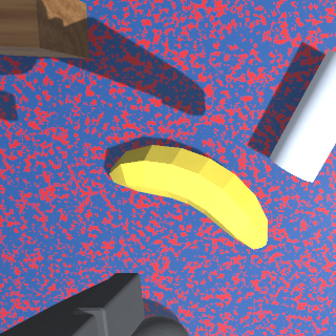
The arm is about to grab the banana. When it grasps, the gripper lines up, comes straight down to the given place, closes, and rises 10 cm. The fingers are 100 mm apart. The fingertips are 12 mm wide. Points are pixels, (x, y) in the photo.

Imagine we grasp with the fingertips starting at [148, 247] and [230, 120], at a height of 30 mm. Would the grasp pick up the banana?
No
